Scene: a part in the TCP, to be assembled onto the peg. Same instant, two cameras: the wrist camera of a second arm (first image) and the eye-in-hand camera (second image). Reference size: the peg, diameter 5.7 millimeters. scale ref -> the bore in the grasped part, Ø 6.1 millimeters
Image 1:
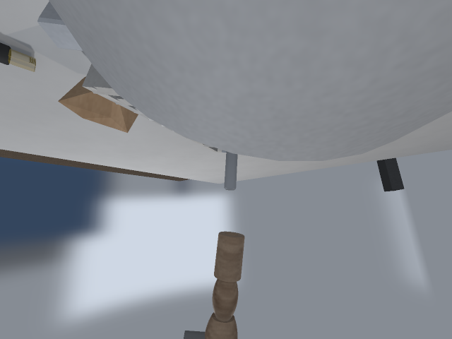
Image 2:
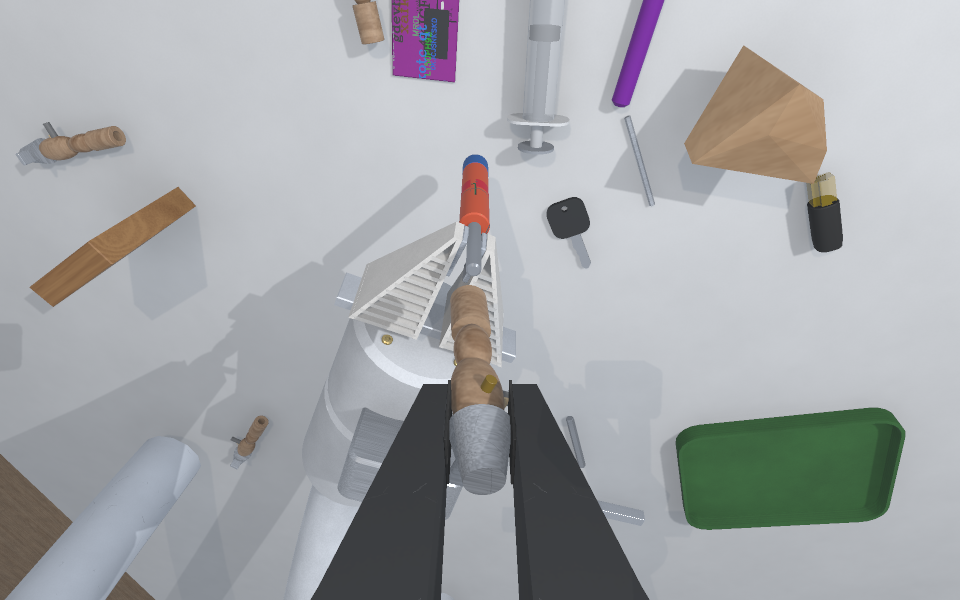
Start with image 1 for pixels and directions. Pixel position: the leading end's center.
[231, 234]

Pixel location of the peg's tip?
[229, 189]

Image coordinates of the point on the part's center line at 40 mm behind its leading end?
[221, 332]

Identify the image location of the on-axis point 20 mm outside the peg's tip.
[227, 234]

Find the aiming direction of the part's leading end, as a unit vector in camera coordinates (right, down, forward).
[0.11, -0.98, 0.15]

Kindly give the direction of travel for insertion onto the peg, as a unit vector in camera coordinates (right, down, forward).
[0.06, -0.98, 0.21]

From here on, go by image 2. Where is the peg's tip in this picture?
[473, 271]

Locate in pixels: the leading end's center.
[468, 299]

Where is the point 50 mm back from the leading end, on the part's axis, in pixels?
[478, 412]

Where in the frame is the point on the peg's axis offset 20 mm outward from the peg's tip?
[472, 303]

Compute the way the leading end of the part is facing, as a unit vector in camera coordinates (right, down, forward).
[-0.07, -0.56, 0.83]

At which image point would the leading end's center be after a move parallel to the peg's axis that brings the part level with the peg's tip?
[469, 267]

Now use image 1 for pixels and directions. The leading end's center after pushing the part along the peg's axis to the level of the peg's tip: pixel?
[233, 190]

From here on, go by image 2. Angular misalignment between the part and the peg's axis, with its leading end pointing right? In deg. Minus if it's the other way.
-4

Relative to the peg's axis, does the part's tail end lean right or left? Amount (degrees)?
right, 4 degrees

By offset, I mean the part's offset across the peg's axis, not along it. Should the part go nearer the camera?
No

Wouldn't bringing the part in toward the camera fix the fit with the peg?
No

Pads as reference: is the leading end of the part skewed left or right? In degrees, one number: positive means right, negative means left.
-4

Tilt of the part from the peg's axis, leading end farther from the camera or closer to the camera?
farther

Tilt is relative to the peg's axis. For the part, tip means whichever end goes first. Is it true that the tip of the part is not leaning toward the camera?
Yes
